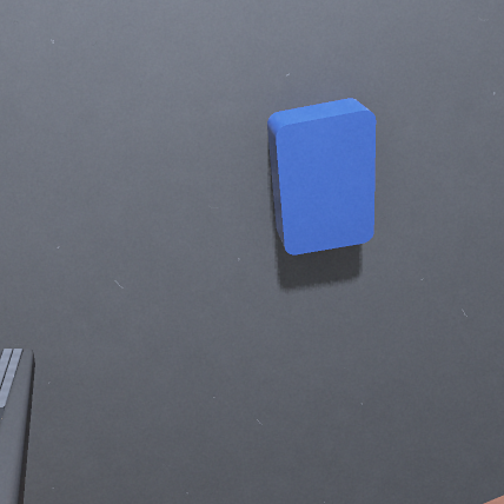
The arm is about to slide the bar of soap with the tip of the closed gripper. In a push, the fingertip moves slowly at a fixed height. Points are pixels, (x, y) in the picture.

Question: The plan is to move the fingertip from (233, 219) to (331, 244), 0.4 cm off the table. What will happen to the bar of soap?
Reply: It slides, and turns counterclockwise by about 30° (seen from above).
